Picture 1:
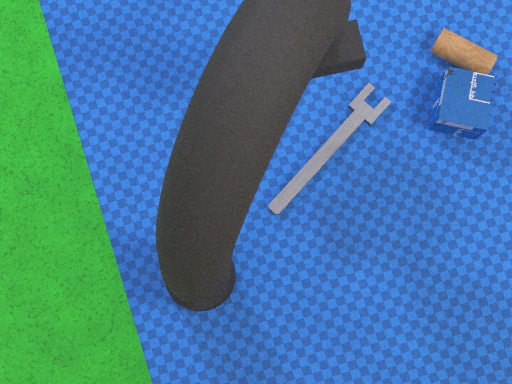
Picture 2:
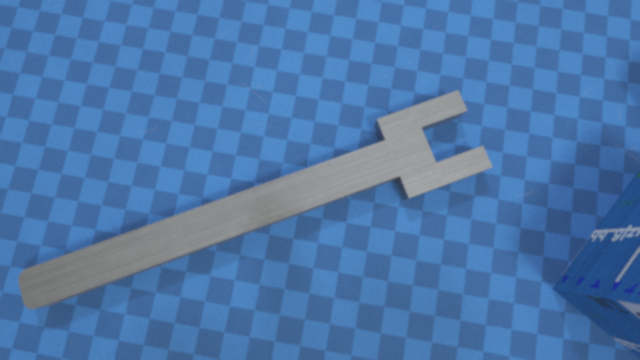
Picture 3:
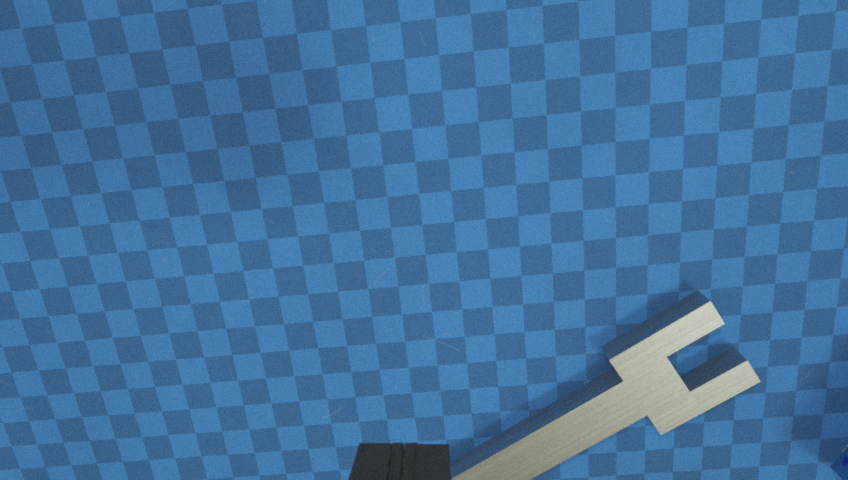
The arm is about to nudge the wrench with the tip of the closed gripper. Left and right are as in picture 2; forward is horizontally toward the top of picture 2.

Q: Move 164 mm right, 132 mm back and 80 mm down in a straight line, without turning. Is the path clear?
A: No
